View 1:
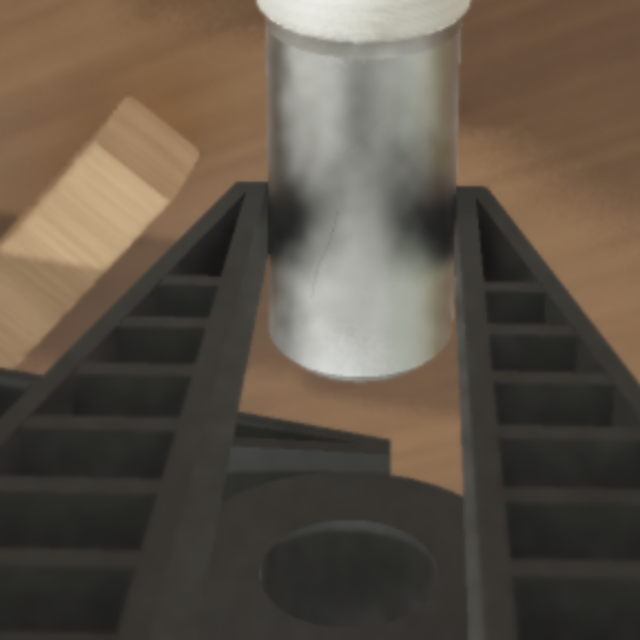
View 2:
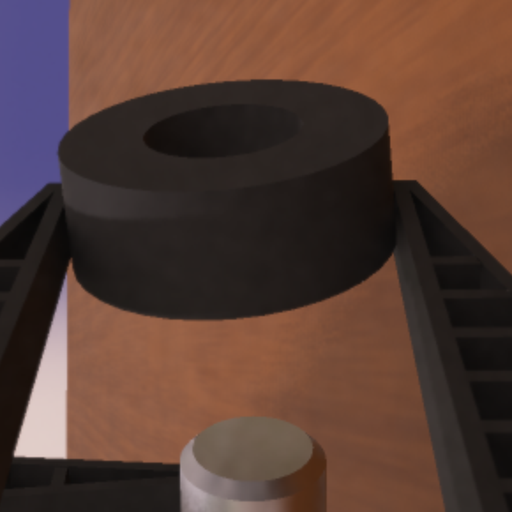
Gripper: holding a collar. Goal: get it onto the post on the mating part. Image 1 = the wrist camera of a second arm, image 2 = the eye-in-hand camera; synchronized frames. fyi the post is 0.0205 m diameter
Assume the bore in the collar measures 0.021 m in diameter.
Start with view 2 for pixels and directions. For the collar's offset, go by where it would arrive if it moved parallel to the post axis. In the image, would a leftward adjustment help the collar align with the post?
No
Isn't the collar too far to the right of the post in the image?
No
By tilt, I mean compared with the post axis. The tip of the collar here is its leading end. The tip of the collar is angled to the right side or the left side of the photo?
It is angled to the right side.
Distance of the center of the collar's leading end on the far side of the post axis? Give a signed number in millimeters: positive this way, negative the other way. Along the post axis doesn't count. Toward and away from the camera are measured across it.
-1.1
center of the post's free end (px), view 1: (360, 338)
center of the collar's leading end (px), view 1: (348, 571)
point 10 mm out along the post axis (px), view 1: (359, 413)
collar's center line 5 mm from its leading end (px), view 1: (348, 607)
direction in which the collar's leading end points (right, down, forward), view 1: [0.02, -0.96, -0.29]
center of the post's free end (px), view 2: (252, 447)
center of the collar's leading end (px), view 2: (234, 246)
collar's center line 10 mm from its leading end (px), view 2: (227, 176)
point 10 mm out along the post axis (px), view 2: (251, 382)
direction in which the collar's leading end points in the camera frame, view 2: [0.09, 0.97, 0.23]
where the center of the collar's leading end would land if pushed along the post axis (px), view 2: (238, 451)
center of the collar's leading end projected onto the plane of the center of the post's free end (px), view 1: (350, 348)
